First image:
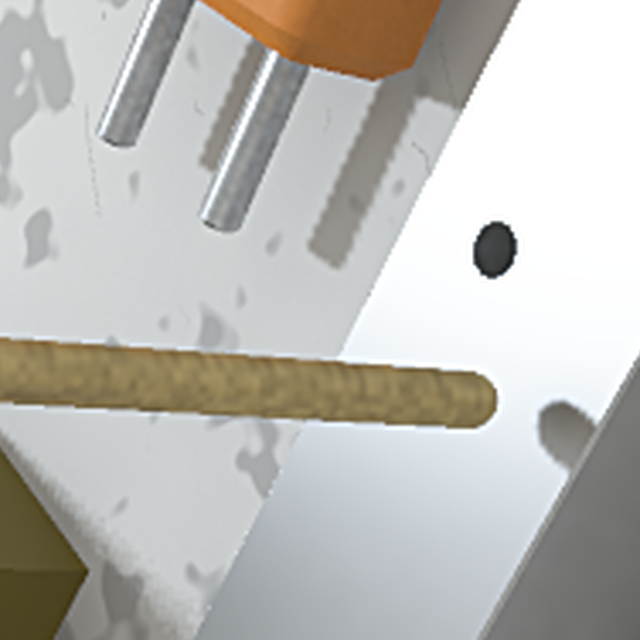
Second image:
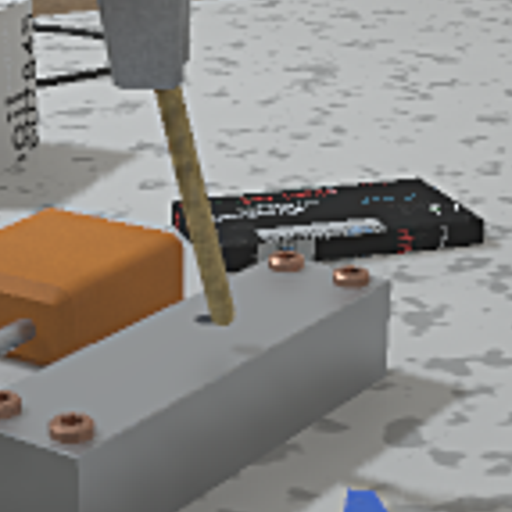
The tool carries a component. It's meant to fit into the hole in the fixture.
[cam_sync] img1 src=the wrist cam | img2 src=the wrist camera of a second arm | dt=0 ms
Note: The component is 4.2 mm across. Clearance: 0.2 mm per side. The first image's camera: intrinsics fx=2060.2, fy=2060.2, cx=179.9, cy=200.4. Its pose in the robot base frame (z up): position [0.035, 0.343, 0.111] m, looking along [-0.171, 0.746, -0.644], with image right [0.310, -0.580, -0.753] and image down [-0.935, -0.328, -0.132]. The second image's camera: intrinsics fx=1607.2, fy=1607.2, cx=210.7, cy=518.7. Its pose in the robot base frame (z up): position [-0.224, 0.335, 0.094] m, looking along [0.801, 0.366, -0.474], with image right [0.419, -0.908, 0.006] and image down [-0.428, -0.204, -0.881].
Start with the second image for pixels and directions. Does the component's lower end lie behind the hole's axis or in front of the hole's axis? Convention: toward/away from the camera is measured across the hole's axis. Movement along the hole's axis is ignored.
in front
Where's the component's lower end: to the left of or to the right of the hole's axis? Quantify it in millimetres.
right, 3 mm
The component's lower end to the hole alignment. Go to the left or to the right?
left
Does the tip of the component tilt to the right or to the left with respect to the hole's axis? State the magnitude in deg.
right, 13°
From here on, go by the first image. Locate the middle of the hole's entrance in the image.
(494, 249)
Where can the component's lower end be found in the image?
(492, 401)
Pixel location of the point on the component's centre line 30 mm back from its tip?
(118, 377)
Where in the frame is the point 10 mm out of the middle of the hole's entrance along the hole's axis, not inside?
(403, 233)
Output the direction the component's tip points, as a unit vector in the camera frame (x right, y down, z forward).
[0.89, 0.10, 0.45]
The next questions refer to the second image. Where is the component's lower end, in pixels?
(225, 325)
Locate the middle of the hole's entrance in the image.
(207, 319)
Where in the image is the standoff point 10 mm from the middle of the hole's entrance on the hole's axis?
(207, 264)
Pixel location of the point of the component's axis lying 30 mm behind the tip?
(182, 150)
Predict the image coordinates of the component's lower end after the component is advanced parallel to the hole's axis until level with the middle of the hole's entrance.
(225, 345)
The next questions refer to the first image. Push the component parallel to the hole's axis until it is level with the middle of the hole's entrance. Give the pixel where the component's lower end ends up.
(523, 404)
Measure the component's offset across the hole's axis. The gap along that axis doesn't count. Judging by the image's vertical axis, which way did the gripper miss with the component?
Down
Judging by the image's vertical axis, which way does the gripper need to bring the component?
Up
